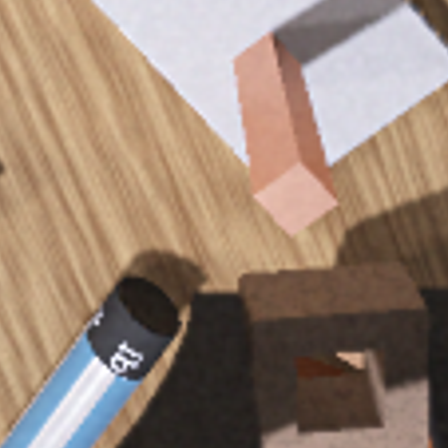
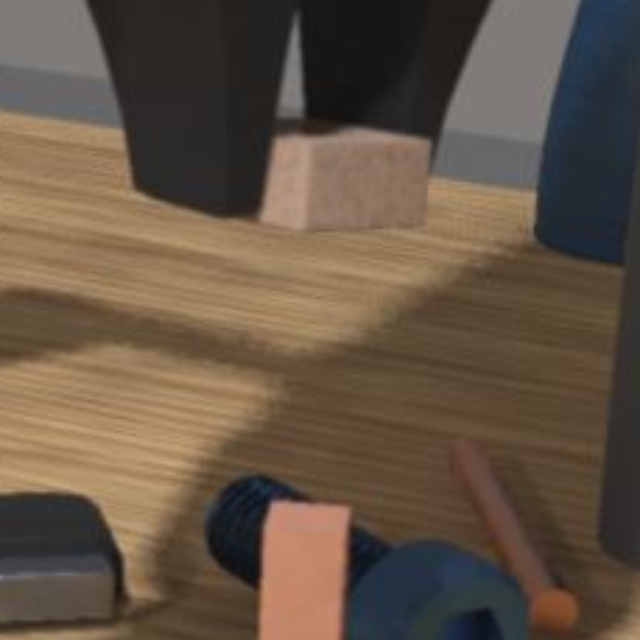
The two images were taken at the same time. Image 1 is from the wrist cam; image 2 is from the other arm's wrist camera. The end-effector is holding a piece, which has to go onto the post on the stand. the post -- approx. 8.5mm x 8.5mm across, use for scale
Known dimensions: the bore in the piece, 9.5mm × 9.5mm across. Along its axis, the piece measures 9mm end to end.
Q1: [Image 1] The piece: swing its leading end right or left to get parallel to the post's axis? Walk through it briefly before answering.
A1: Leading end at (321,340)
10 mm back along its center line: (344,402)
If it were straight, that would be at (335,406)
The difference has a component of 9.4 px right
At about 9.56 px/mm, that's 9.4 / 9.56 = 1.0 mm
Its rear end leans asin(1.0 / 10) = 6° that way, so its leading end points left
=> right
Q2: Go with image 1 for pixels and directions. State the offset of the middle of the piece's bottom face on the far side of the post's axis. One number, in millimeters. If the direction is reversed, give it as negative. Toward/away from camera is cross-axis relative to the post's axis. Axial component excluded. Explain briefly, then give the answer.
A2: Image 1: leading end at (321,340), post at (295,199)
Image 2: leading end at (296,215), post at (308,517)
Let g be the gap along the axis, d the offset away from image 1's camera, and s the offset to the right in image 1
s ≈ -0.5 mm
In image 1 it looks 15.3 mm out along the axis: 0.56 g + 0.83 d = 15.3
In image 2 it looks 30.4 mm out along the axis: 0.94 g - 0.18 d + 0.29 s = 30.4
Solving: g = 31.9 mm, d = -3.1 mm
=> -3.1
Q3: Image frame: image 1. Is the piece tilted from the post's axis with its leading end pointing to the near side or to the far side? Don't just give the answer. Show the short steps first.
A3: Leading end at (321,340)
10 mm back along its center line: (344,402)
If it were straight, that would be at (335,406)
The difference has a component of 2.4 px to the near side
At about 7.97 px/mm, that's 2.4 / 7.97 = 0.3 mm
Its rear end leans asin(0.3 / 10) = 2° that way, so its leading end points to the far side
=> far side
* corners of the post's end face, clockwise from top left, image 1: (253,196), (300,161), (338,203), (291,237)
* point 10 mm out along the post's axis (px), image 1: (305,243)
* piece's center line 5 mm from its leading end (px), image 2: (300,165)
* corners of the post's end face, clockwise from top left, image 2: (272,500), (350,507), (344,534), (264,527)
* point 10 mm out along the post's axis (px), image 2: (312,427)
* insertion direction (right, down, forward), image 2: [-0.07, 0.90, 0.43]
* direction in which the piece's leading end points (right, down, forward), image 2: [-0.09, 0.94, 0.33]
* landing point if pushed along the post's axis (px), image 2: (282,512)
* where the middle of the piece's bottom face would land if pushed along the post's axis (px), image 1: (288,182)
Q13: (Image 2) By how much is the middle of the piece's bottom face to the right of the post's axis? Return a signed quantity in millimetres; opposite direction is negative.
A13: -2.7
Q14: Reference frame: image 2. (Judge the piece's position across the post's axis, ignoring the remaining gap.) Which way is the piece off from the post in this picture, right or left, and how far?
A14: Left, 2.7 mm
